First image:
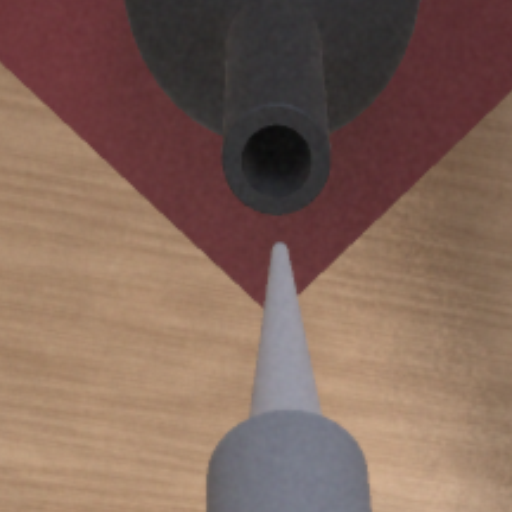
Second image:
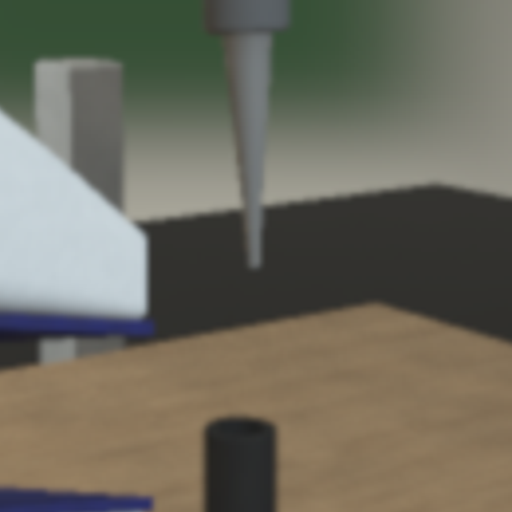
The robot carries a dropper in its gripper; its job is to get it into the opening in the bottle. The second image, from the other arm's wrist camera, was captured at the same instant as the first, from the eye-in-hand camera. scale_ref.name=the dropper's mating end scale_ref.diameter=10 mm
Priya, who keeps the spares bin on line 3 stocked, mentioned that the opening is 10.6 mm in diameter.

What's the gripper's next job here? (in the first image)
Swing the dropper's back end 3 degrees to the near side, pivoting on its tip. Move the dropper 3.1 mm to the far side. Then push it straight in.
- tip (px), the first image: (279, 250)
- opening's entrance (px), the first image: (276, 161)
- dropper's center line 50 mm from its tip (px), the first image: (287, 483)
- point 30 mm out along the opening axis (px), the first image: (278, 251)
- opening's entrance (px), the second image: (240, 427)
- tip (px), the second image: (253, 266)
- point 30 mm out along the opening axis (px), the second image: (242, 293)
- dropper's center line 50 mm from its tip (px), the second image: (246, 24)
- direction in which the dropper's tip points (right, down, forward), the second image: [0.05, 0.98, 0.22]
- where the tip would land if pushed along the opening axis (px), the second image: (251, 430)
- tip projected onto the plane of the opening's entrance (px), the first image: (276, 140)

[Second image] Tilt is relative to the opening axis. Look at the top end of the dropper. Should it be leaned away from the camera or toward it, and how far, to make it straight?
Toward the camera, 2 degrees
